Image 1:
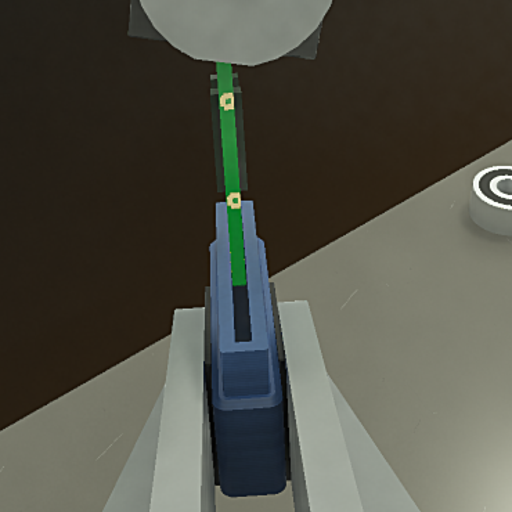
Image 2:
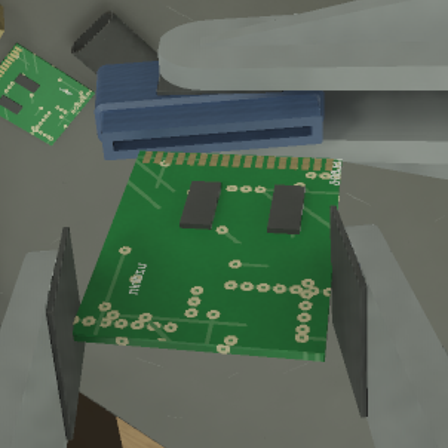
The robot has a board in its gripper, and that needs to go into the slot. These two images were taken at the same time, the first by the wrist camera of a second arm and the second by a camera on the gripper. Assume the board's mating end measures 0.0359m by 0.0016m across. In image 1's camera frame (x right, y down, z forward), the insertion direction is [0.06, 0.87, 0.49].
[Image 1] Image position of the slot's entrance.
(238, 266)
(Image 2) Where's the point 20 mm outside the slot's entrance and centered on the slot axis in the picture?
(219, 204)
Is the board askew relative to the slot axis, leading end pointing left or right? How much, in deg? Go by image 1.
0°
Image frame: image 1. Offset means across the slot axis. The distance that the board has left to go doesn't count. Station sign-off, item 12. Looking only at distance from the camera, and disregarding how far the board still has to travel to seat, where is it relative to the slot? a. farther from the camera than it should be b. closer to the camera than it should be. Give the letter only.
b
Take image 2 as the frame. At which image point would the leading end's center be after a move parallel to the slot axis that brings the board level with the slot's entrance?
(235, 137)
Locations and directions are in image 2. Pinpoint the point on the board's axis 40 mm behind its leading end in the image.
(201, 314)
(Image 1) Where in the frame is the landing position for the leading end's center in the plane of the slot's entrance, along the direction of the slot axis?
(238, 282)
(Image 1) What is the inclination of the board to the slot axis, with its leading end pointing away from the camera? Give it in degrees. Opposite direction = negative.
-12
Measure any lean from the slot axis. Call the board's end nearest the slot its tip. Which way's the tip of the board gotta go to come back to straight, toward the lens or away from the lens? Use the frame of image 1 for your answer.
Away
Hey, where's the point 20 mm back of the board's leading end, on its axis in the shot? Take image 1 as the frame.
(225, 92)
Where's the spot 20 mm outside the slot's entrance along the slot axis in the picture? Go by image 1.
(229, 136)
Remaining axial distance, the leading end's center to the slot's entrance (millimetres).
6.7 mm
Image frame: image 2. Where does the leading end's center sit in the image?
(239, 157)
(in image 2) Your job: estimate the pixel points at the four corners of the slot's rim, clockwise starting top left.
(112, 141), (312, 125), (312, 135), (113, 151)
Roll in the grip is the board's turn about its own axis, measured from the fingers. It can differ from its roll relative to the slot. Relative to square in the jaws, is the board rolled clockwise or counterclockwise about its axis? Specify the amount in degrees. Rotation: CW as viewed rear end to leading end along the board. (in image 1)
0°
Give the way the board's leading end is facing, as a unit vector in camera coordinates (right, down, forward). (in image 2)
[0.19, -0.58, 0.79]
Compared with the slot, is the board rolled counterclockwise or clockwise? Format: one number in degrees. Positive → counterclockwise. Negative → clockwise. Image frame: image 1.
0
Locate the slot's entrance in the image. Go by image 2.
(212, 138)
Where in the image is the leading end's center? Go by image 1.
(235, 240)
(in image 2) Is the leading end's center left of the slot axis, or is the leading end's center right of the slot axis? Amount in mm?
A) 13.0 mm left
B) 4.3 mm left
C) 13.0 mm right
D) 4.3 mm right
D
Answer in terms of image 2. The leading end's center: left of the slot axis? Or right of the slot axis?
right
